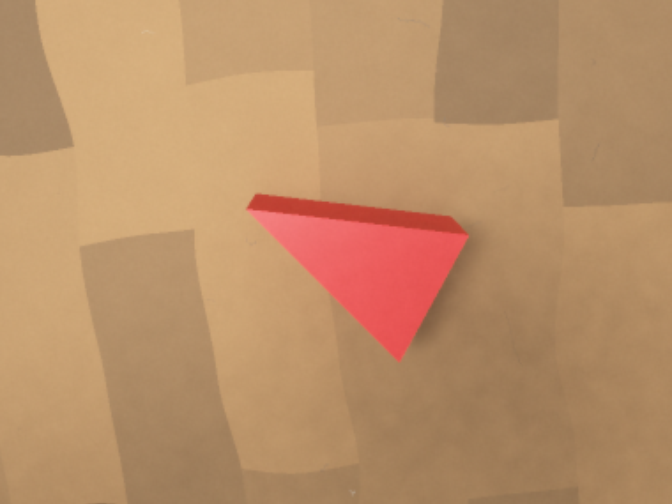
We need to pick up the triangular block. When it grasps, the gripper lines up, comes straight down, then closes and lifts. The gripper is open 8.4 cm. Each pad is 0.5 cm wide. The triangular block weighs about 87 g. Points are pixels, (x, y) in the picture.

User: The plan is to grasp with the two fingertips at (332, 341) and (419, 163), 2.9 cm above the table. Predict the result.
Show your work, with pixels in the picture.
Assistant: Way in: clear.
The fingers overlap it by 0.9 cm from their tips.
Width at the pads: 4.1 cm
Once gripped, the pads press on it about 20° from head-on.
Weight: about 87 g
Center of mass: (369, 257), 0.1 cm horizontally from the middle of where it's gripped
The pads can hold that.
Answer: It's held firmly, and lifts cleanly.
